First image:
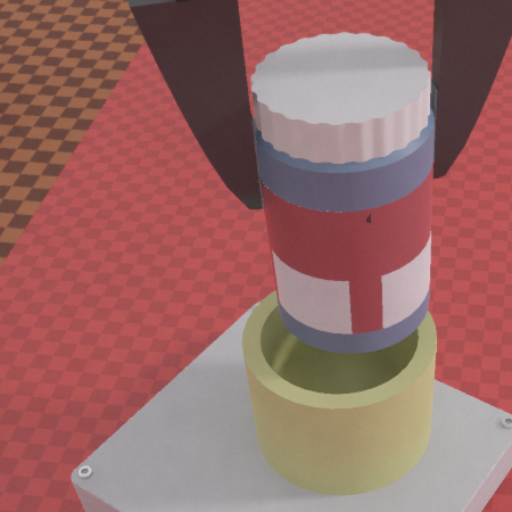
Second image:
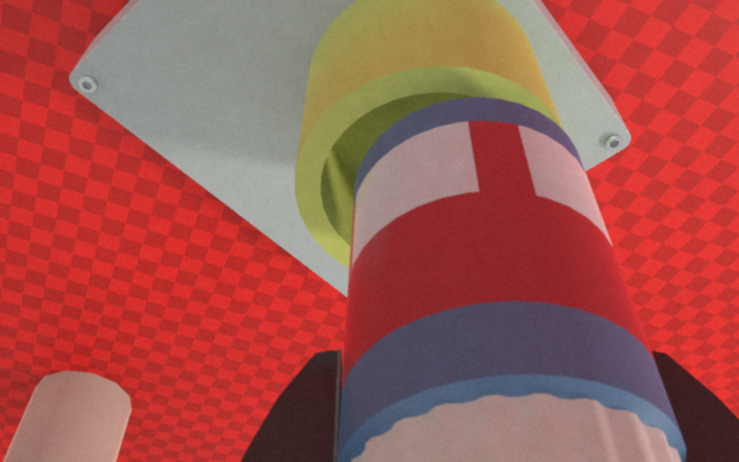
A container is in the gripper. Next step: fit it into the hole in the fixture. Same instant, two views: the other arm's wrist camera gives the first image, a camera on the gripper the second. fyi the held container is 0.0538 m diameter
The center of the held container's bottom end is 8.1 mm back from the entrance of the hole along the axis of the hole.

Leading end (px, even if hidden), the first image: [353, 303]
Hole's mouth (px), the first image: [339, 335]
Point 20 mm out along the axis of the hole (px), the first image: [337, 293]
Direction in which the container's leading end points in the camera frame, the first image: [0.03, 0.65, 0.76]
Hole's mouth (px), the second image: [432, 191]
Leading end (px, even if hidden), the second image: [466, 192]
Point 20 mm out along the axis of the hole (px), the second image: [438, 244]
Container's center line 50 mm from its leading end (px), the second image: [490, 360]
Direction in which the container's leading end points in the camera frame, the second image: [0.02, -0.66, 0.75]
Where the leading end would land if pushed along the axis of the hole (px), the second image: [463, 171]
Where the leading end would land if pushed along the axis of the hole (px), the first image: [354, 320]

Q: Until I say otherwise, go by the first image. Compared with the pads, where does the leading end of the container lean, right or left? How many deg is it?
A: Right, 1.3 degrees

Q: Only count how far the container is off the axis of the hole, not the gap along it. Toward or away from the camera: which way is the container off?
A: Away from the camera

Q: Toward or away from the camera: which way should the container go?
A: Toward the camera

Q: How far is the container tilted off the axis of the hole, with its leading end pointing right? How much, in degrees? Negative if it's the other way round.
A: 1.2

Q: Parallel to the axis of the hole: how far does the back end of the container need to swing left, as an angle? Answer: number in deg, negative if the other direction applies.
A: -1.2

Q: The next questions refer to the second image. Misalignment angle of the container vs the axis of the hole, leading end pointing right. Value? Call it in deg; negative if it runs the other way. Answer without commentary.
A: 1.2

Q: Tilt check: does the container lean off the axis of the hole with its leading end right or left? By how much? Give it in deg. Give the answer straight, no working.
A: Right, 1.2 degrees
